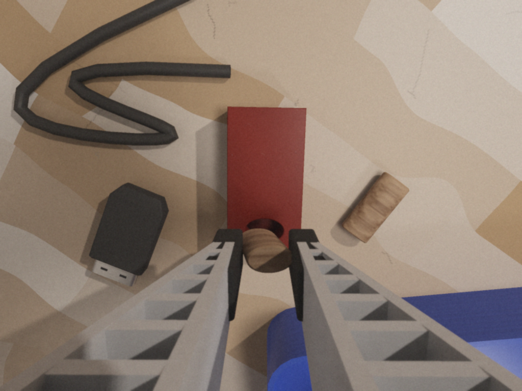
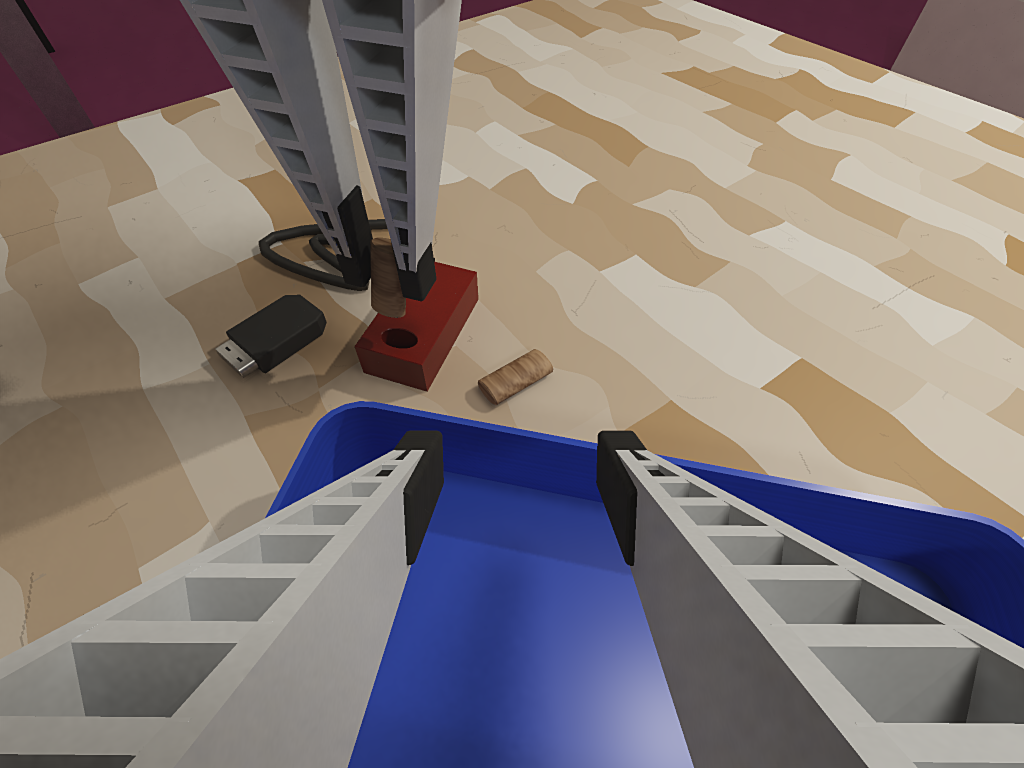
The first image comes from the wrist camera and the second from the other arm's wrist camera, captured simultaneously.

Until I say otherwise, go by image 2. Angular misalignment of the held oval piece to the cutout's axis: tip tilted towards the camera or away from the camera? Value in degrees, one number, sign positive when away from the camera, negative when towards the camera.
-1

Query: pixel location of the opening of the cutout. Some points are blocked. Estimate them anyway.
(399,338)

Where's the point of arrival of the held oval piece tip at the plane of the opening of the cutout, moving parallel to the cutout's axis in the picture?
(394,334)

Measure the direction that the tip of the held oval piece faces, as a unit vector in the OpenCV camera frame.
[-0.19, 0.65, 0.74]

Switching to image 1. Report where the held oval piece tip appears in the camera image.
(257,239)

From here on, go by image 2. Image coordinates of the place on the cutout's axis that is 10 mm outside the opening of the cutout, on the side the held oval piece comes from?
(395,322)

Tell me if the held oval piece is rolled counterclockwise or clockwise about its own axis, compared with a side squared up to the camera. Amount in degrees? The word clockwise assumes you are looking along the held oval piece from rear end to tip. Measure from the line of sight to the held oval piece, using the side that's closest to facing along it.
clockwise, 25 degrees

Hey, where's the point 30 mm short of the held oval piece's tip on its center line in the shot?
(389,252)

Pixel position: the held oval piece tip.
(388,310)

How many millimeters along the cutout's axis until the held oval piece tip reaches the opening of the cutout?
15.7 mm

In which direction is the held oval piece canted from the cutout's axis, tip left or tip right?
left

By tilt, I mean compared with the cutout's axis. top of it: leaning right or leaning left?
right

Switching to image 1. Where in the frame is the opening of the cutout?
(264,230)

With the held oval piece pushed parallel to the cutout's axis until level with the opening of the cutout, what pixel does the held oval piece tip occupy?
(258,228)

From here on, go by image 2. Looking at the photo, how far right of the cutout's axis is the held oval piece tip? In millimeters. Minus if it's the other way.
-1.7

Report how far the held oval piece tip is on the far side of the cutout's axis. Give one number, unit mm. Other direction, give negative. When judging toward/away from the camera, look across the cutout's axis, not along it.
2.6

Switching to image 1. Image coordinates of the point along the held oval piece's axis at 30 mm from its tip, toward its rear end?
(269,257)
